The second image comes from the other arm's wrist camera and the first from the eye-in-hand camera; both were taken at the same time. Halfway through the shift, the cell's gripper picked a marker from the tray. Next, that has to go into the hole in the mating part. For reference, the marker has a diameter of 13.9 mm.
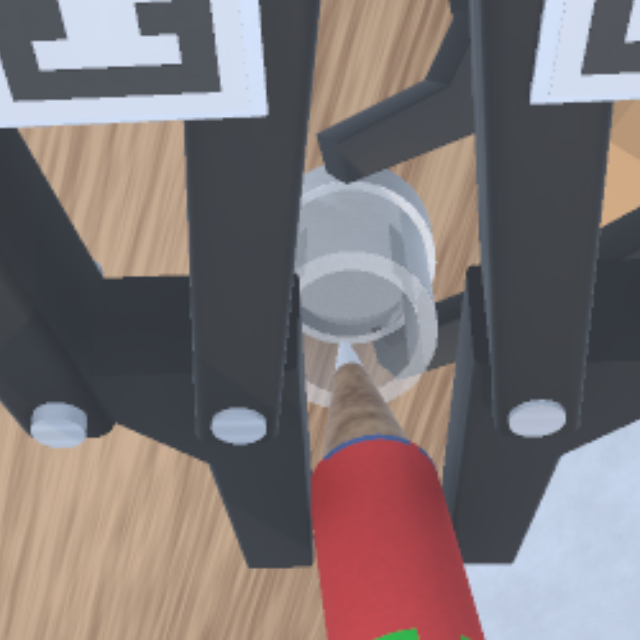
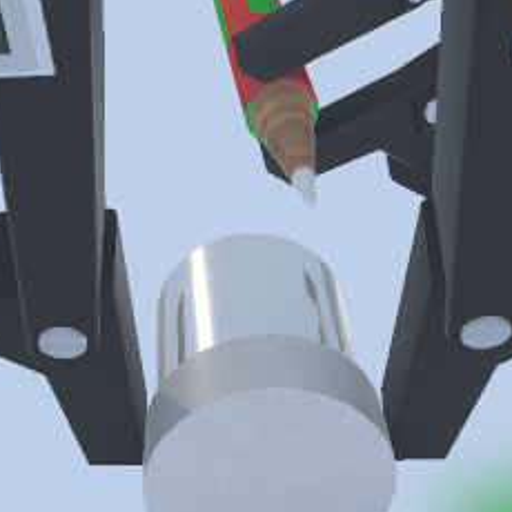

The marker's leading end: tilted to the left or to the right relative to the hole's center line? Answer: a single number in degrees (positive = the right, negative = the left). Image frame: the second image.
3
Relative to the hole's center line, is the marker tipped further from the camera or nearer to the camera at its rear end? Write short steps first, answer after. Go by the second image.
Leading end at (311, 203)
50 mm back along its center line: (267, 69)
If it were straight, that would be at (283, 87)
The difference has a component of 21.7 px nearer to the camera
At about 4.83 px/mm, that's 21.7 / 4.83 = 4.5 mm
Its rear end leans asin(4.5 / 50) = 5° that way, so its leading end points further from the camera
Answer: nearer
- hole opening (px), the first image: (350, 334)
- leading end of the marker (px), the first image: (344, 346)
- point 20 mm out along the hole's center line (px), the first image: (351, 396)
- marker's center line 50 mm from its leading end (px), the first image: (396, 602)
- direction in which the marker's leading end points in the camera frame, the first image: [-0.04, -0.59, 0.80]
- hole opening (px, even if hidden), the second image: (249, 314)
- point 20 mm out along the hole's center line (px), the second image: (240, 246)
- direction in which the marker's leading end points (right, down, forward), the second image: [0.08, 0.69, -0.72]
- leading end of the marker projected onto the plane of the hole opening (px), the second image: (334, 298)
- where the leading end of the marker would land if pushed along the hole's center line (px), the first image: (343, 258)
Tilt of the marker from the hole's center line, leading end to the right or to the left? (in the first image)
left
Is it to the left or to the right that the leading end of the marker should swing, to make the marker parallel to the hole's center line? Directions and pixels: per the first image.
right
